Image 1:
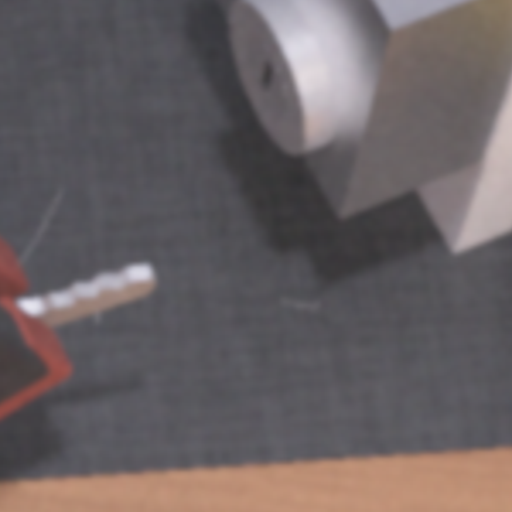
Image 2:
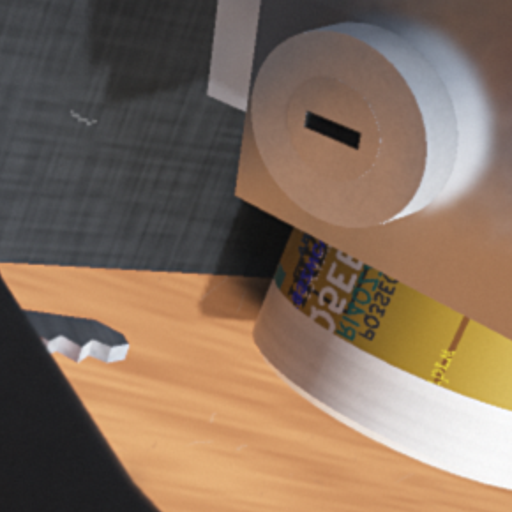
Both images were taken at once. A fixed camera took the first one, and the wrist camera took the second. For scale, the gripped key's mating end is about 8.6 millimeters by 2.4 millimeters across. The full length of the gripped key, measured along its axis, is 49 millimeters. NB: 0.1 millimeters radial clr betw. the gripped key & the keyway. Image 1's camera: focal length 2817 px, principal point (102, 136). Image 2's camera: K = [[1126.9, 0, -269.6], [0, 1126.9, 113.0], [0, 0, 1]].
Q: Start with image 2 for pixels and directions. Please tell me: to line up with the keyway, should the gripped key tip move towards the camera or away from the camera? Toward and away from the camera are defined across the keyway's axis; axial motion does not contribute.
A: towards

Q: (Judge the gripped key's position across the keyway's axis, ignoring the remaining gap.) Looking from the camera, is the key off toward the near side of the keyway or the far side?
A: Far side

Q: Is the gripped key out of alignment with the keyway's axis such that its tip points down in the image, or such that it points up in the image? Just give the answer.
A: down

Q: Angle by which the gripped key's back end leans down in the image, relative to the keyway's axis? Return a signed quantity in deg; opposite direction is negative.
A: -26

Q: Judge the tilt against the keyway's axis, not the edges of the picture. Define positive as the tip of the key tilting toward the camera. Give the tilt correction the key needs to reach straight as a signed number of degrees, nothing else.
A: -10

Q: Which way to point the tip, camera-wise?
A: Away from the camera.
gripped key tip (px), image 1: (152, 274)
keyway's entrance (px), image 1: (267, 76)
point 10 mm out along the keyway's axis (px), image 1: (213, 97)
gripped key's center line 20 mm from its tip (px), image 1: (38, 312)
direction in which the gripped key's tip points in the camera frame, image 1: [0.92, -0.32, -0.23]
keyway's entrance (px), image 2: (332, 129)
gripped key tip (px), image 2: (123, 346)
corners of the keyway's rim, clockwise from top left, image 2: (306, 109), (361, 132), (358, 150), (303, 126)
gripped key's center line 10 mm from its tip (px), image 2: (52, 336)
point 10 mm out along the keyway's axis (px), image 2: (277, 146)
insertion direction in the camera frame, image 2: [0.91, -0.22, 0.34]
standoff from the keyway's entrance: 33 mm
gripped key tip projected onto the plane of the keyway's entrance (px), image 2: (302, 281)
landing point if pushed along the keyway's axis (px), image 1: (335, 200)
